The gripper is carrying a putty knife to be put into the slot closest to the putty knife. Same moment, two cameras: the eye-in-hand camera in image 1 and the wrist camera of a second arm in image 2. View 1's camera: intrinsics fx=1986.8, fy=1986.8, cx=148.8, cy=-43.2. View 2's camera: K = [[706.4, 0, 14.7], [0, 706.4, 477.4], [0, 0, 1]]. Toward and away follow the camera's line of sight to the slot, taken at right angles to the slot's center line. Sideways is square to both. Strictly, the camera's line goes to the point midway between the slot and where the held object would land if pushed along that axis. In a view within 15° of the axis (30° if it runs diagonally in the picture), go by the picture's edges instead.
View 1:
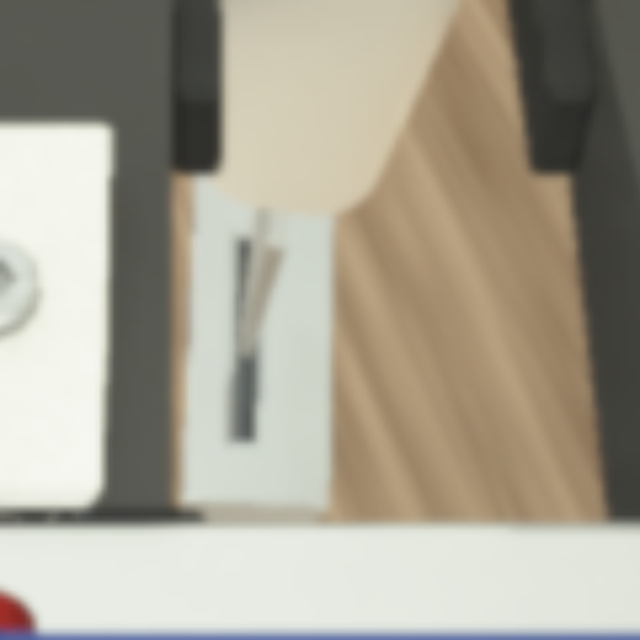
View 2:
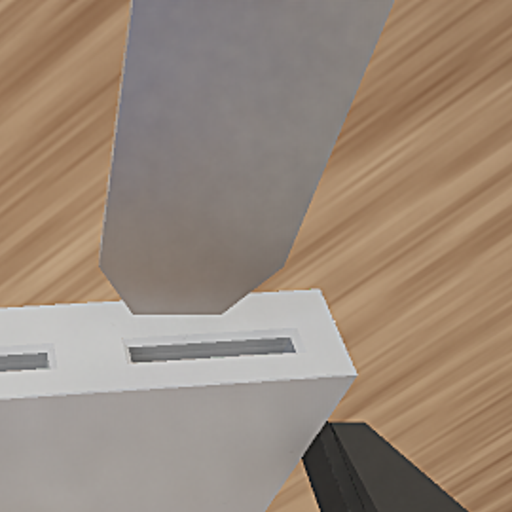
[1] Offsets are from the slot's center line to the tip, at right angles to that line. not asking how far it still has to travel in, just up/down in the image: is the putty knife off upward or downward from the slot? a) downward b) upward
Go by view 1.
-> b

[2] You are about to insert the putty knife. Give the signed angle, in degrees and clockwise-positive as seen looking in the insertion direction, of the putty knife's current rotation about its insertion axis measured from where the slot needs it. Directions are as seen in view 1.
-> +5°

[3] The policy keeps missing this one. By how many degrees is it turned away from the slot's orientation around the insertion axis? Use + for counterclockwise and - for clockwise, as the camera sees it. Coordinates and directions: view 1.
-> -5°

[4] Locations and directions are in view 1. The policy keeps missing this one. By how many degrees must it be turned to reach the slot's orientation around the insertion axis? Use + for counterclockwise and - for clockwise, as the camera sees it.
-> 5°
